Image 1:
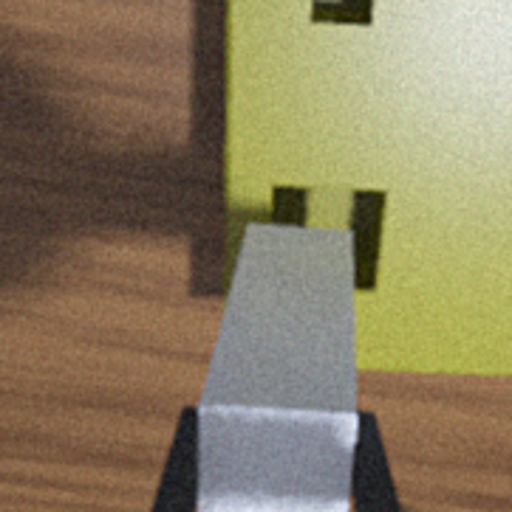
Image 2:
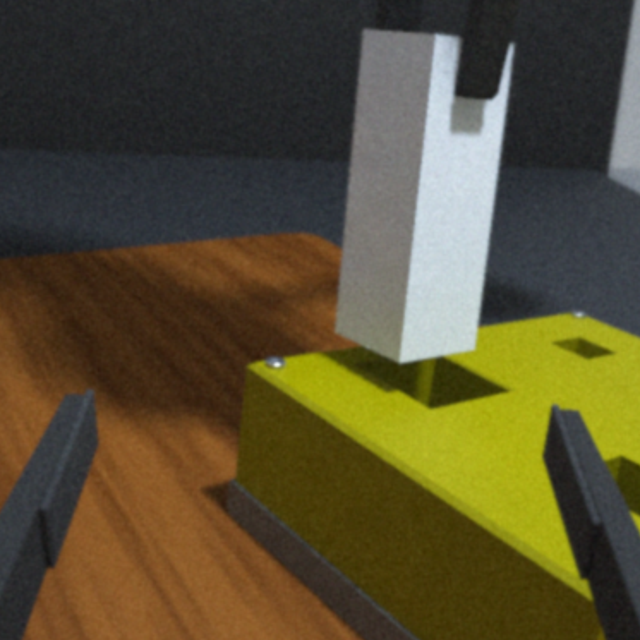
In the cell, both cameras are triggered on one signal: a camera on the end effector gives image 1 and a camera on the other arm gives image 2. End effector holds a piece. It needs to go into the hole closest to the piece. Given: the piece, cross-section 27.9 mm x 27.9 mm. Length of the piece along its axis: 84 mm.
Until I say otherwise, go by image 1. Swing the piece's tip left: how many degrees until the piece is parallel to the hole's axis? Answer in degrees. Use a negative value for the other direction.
2.8

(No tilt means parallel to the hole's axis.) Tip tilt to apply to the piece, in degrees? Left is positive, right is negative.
+2.8°

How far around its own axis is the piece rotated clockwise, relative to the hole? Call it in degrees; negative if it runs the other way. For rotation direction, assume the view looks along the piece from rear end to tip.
0.0

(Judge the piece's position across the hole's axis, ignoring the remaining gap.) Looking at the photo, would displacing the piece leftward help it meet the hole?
No

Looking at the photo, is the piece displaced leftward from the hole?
Yes

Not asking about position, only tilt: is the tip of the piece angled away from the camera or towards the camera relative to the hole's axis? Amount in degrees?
away, 0.2°

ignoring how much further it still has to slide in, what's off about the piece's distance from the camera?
it's too far

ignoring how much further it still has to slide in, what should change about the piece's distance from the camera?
make it closer
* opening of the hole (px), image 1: (325, 240)
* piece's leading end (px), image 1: (297, 273)
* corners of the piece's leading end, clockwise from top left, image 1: (248, 223), (352, 230), (344, 320), (246, 313)
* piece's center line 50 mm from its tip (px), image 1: (286, 371)
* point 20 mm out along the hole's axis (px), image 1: (327, 271)
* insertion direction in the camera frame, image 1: [-0.02, -0.45, 0.89]
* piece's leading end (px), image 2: (404, 340)
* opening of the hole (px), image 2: (434, 377)
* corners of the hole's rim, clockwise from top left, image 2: (356, 364), (436, 350), (512, 389), (431, 408)
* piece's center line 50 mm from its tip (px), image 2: (423, 164)
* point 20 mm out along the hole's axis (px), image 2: (444, 310)
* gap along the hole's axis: 9.0 mm
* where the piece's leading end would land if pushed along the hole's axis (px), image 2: (399, 370)
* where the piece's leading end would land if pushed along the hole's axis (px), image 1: (297, 259)

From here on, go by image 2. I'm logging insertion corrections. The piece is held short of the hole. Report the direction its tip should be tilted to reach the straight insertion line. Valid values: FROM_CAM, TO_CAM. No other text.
FROM_CAM

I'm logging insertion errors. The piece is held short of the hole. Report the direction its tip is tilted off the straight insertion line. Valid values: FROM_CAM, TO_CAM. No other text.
TO_CAM
